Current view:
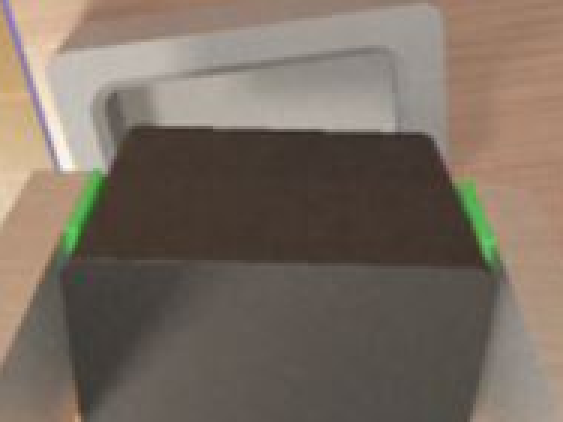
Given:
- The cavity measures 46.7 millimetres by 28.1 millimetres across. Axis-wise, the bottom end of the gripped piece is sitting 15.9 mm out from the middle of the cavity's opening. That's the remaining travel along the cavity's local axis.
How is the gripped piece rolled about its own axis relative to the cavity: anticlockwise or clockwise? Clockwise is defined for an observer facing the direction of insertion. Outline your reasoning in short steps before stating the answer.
Across its leading end, its midline runs from (128, 205) to (427, 213)
Matched to the cavity, that would run from (132, 228) to (428, 190)
So it's rolled about 10° clockwise
=> Clockwise
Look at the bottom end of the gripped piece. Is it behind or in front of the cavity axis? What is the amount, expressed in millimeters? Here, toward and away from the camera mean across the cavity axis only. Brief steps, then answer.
Leading end at (278, 209), cavity at (258, 158)
Gap along the axis ≈ 15.9 mm
Pushed straight in, it lands at (279, 163)
Its miss has a component of 4.1 px away from the viewer
Scale that way ≈ 5.61 px/mm
Offset = 4.1 / 5.61 = 0.7 mm
=> Behind, 0.7 mm
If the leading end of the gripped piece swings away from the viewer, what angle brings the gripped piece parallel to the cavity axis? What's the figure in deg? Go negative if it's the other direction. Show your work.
If it were straight, the gripped piece would be seen about 28° from end-on
It's seen about 26° from end-on
Its back end leans 28 - 26 = 2° toward the viewer, so its leading end points away from the viewer
=> -2
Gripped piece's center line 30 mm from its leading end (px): (277, 325)
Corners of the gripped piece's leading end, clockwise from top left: (122, 123), (438, 131), (417, 286), (134, 279)
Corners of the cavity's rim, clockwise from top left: (96, 95), (397, 54), (407, 216), (139, 247)
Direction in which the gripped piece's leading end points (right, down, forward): [0.00, -0.52, 0.85]
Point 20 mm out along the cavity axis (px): (254, 217)
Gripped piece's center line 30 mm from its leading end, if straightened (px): (275, 332)
